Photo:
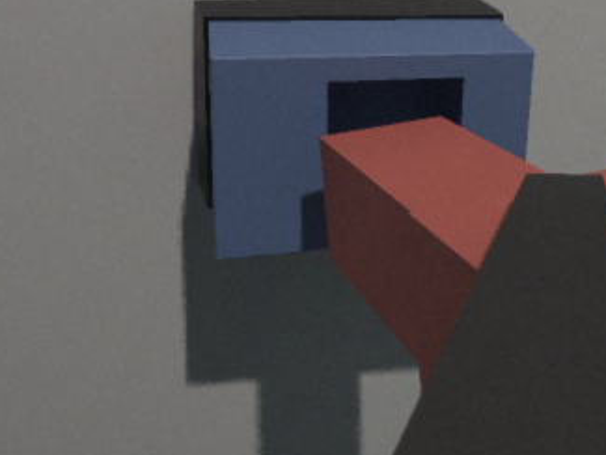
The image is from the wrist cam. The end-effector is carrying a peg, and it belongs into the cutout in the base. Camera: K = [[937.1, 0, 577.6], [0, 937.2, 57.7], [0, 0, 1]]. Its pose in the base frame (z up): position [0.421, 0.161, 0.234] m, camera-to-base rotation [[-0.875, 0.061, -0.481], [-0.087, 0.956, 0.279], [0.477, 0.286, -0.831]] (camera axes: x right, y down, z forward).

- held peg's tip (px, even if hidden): (384, 185)
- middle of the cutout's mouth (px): (395, 142)
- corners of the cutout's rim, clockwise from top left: (327, 81), (464, 77), (457, 198), (325, 209)
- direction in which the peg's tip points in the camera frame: [-0.51, -0.15, 0.85]
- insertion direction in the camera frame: [-0.36, -0.29, 0.89]
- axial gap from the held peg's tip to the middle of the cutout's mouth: 13 mm
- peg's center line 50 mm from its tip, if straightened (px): (434, 300)
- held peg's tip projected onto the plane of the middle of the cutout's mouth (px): (374, 162)

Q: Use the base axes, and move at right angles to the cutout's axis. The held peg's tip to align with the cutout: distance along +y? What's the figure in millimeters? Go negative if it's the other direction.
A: -5

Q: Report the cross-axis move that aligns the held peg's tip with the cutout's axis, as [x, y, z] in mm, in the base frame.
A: [-4.7, -4.6, 0.6]

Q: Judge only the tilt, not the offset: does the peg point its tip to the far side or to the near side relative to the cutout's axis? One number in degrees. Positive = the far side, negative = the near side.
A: 3

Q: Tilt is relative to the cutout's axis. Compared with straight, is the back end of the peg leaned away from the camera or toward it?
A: Toward the camera

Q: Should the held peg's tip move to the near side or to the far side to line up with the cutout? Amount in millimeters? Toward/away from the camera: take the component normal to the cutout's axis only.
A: near side, 2 mm

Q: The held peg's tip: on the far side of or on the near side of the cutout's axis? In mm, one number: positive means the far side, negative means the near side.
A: 2

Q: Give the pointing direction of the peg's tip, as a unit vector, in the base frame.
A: [0.03, 0.13, -0.99]

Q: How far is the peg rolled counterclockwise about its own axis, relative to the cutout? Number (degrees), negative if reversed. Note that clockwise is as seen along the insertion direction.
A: 4

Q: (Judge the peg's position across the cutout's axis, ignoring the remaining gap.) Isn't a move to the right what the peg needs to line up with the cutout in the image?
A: Yes

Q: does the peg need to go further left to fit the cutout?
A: no

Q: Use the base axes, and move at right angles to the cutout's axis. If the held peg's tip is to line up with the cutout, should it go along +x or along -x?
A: -x

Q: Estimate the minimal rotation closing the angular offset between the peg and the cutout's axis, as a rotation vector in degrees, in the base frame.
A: [-8, 9, 1]

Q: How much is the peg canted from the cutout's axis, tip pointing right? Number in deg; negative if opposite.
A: -11
